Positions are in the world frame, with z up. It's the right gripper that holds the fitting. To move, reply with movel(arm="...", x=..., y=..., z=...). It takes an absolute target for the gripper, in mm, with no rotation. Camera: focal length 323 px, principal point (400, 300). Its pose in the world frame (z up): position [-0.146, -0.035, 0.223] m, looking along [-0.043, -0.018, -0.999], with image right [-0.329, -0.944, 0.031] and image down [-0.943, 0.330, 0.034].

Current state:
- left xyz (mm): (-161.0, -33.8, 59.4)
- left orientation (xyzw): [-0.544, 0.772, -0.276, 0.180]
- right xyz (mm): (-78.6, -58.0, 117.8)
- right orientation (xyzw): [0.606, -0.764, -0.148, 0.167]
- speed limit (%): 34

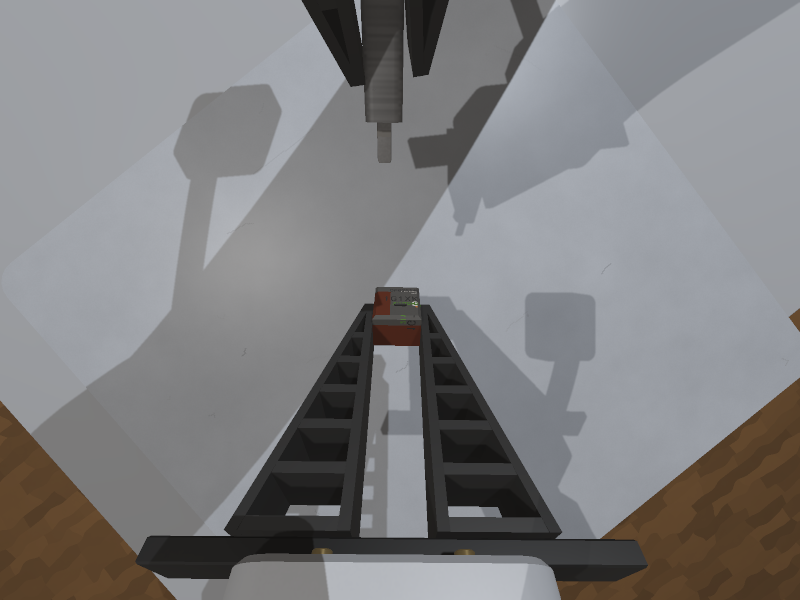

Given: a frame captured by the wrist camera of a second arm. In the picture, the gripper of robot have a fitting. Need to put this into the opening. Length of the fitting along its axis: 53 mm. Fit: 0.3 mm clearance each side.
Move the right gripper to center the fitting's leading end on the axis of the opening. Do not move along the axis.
movel(arm="right", x=-81.6, y=-64.1, z=119.1)
